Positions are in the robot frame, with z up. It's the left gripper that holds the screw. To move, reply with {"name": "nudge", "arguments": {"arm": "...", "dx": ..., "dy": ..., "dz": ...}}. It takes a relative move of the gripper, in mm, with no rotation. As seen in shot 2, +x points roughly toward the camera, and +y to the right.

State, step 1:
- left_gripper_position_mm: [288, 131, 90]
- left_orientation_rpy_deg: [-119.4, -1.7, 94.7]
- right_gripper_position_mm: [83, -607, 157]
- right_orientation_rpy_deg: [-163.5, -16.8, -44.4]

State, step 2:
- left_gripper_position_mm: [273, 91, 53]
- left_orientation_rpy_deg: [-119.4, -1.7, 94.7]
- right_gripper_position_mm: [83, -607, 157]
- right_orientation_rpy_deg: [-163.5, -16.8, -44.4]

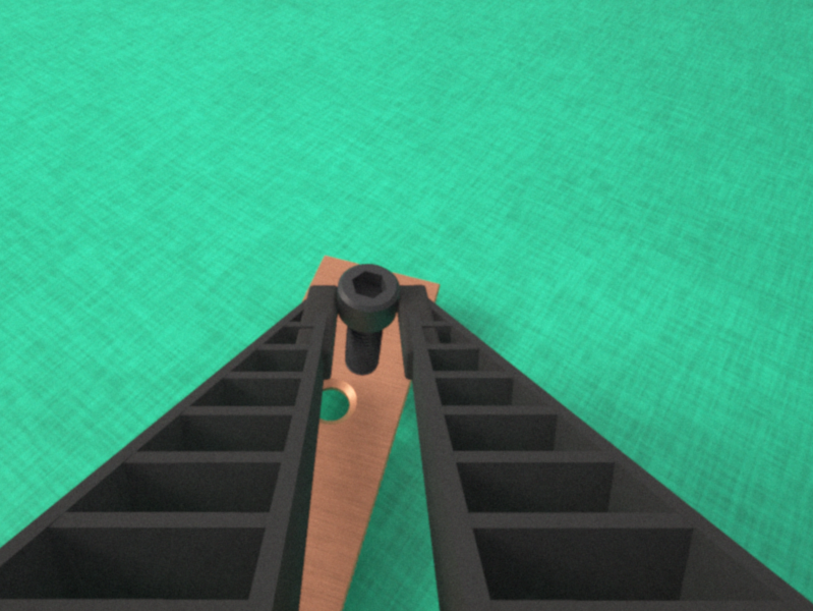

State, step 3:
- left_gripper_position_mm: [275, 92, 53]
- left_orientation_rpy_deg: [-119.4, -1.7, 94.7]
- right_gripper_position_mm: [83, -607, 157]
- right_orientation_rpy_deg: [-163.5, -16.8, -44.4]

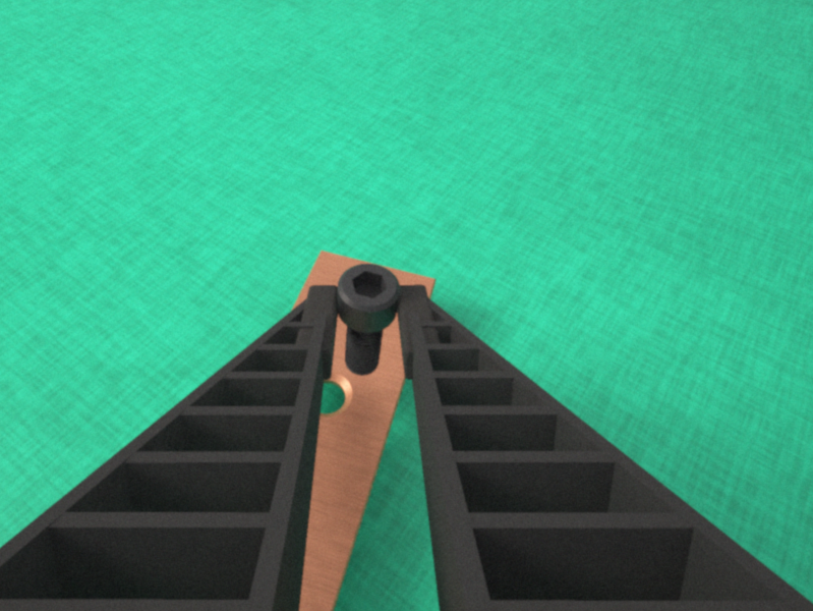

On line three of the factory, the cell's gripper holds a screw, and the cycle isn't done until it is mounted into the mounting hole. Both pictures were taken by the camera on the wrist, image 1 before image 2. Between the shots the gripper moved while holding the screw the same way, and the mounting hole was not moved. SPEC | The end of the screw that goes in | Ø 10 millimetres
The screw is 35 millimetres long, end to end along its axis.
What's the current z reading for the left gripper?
53

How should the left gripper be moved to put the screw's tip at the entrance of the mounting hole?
{"name": "nudge", "arguments": {"arm": "left", "dx": 5, "dy": -10, "dz": -12}}
